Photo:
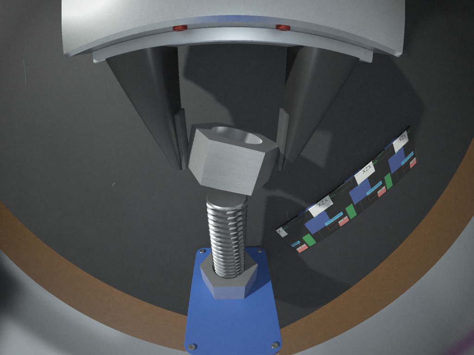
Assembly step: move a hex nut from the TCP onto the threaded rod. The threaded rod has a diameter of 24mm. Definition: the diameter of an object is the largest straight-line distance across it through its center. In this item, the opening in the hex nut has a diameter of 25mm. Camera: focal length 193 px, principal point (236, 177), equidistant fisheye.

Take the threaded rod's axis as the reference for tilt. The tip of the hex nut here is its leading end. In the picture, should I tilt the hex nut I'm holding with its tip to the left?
No
